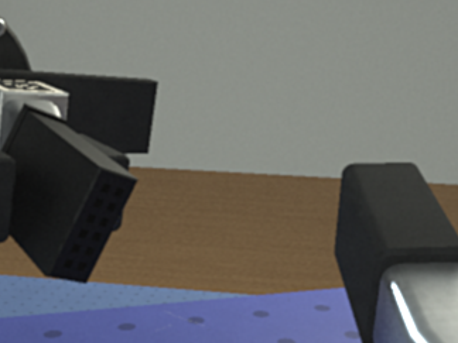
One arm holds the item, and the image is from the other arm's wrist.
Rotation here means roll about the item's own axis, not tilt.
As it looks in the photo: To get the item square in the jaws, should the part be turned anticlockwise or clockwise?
Anticlockwise
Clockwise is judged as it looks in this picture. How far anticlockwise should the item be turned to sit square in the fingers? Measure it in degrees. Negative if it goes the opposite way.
18
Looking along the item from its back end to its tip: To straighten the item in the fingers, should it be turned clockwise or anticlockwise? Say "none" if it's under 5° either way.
Clockwise
